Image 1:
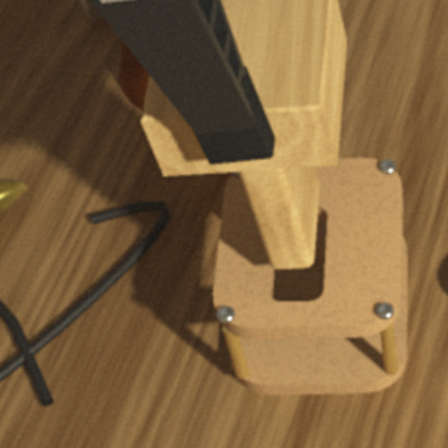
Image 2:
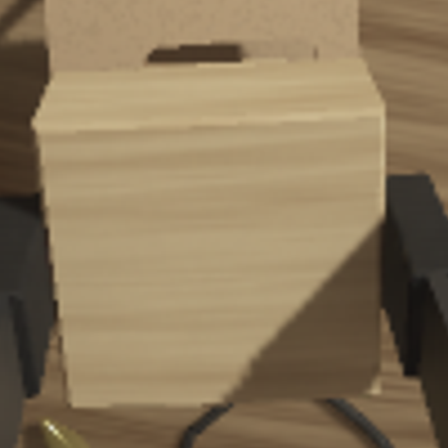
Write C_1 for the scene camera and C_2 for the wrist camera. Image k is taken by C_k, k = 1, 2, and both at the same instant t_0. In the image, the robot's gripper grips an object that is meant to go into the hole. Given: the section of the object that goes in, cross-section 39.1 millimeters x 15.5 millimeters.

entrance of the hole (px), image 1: (298, 253)
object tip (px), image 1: (295, 224)
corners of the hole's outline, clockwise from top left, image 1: (275, 207), (328, 206), (323, 301), (268, 302)
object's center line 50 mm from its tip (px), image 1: (265, 129)
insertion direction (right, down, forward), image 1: [0.01, 0.57, 0.82]
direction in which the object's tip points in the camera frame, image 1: [0.10, 0.58, 0.81]
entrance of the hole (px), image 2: (231, 80)
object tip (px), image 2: (212, 93)
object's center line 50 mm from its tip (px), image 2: (214, 181)
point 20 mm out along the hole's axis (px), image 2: (234, 102)
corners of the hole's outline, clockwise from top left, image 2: (142, 48), (315, 36), (319, 111), (148, 123)
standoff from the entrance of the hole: 10 mm
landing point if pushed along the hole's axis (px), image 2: (211, 83)
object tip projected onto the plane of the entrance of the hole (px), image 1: (298, 242)

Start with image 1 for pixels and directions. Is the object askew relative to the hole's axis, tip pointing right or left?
right

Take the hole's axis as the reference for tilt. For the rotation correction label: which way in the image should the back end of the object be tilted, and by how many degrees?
Right, 4°

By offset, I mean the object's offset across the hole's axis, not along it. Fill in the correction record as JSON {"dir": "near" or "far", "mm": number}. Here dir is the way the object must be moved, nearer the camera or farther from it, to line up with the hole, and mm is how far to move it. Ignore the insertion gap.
{"dir": "near", "mm": 5}

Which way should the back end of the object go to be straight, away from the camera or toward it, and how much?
Toward the camera, 2 degrees.

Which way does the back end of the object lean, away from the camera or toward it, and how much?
Away from the camera, 2 degrees.
